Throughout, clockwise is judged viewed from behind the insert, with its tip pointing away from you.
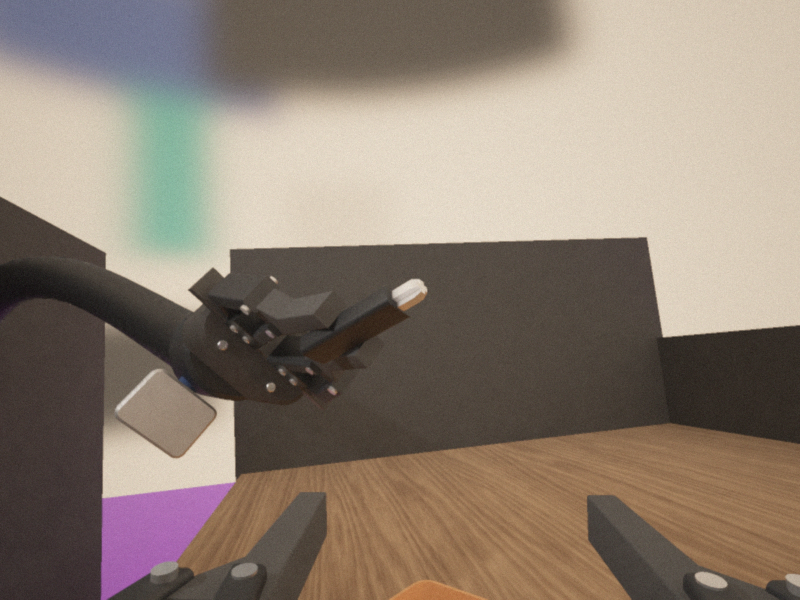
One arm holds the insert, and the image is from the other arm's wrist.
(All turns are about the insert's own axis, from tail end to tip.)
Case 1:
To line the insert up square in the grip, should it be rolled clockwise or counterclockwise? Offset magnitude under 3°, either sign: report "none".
counterclockwise
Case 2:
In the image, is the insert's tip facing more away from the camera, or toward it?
toward
